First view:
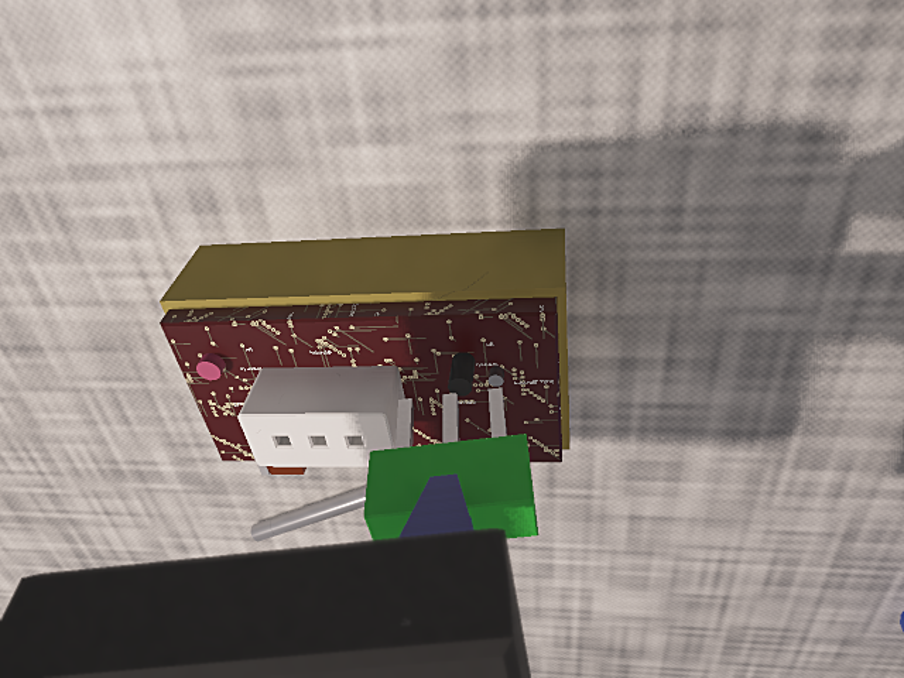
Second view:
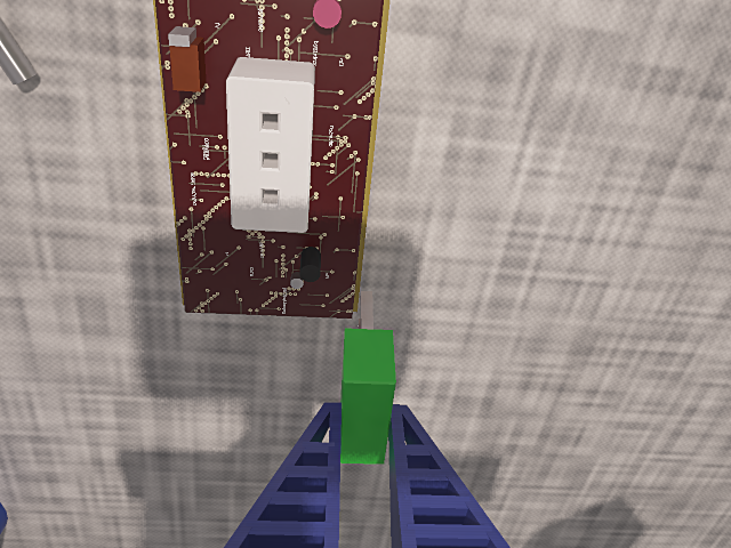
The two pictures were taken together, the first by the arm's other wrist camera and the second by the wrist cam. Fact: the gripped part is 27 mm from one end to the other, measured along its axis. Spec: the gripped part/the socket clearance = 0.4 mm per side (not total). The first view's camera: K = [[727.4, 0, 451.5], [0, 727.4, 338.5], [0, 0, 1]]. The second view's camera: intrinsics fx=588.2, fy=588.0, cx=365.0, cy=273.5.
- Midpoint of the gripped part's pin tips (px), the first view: [450, 398]
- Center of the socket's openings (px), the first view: [318, 442]
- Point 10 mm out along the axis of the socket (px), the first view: [305, 478]
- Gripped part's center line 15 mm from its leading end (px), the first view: [451, 464]
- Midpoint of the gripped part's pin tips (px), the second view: [364, 322]
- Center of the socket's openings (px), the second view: [269, 161]
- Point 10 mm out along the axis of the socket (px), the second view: [265, 182]
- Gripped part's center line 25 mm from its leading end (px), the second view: [365, 417]
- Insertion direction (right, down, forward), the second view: [-0.06, -0.55, 0.83]
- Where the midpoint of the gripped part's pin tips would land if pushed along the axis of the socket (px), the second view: [361, 296]
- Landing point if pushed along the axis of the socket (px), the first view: [456, 363]
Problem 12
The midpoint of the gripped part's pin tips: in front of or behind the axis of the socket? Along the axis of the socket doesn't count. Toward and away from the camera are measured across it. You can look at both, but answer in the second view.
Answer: Behind
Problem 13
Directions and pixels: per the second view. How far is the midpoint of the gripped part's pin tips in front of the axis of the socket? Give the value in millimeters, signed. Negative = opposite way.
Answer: -32.8
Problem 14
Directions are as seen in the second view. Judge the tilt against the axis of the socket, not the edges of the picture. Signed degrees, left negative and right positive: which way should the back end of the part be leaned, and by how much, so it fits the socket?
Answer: +2°
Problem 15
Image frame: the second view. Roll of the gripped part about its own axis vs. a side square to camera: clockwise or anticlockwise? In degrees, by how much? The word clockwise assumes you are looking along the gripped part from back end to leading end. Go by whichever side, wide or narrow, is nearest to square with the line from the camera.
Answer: Clockwise, 4°
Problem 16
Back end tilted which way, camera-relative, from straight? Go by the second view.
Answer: Away from the camera.
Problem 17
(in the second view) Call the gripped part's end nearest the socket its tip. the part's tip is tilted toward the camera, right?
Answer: yes
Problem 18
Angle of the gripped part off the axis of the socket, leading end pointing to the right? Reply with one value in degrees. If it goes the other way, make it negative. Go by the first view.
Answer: -7
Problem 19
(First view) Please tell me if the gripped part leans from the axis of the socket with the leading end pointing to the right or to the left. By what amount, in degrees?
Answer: Left, 7°
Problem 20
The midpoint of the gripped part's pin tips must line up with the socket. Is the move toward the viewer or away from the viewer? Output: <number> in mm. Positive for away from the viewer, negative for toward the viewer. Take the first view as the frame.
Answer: 31.2
